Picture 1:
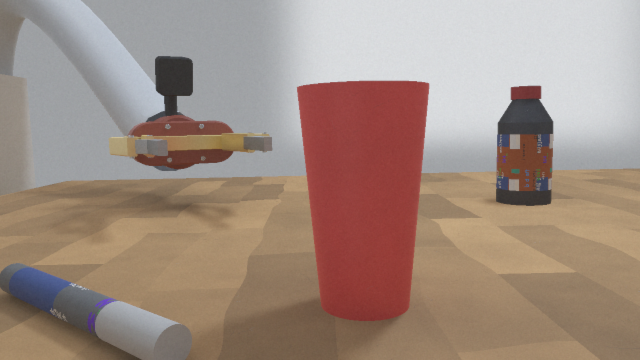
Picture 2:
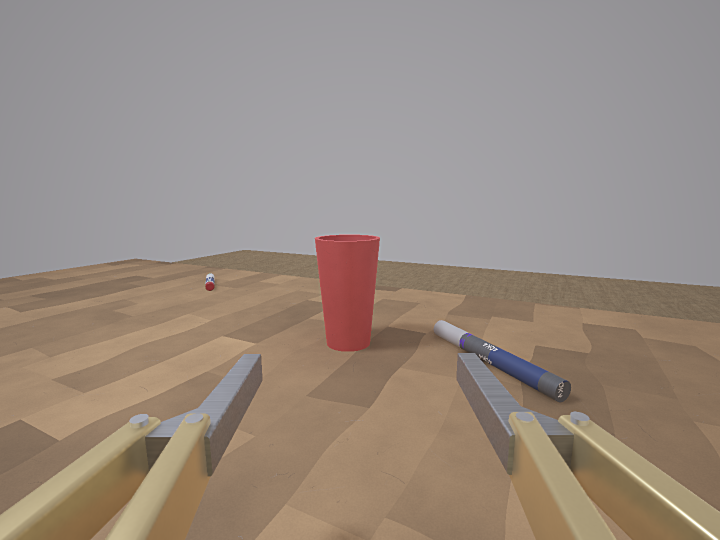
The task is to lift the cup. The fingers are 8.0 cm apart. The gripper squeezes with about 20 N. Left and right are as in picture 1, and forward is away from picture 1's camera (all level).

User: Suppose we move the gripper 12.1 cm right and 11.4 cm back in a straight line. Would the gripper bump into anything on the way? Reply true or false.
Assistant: false
